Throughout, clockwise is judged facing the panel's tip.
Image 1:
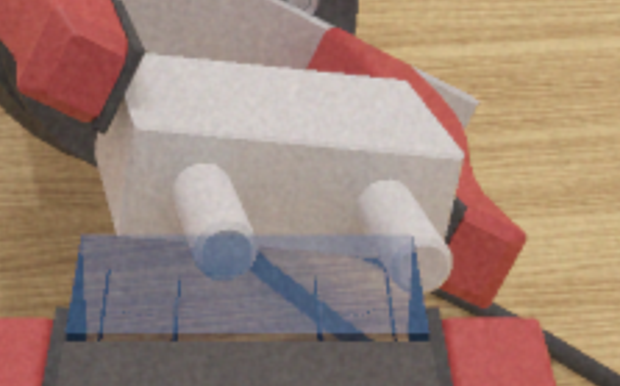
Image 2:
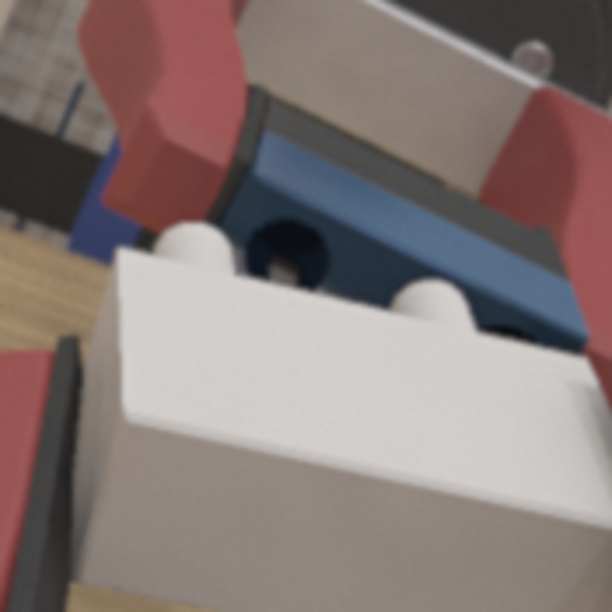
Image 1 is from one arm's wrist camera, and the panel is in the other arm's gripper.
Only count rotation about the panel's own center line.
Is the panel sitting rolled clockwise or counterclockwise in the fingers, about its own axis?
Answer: counterclockwise
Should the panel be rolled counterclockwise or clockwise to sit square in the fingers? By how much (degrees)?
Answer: clockwise, 19 degrees
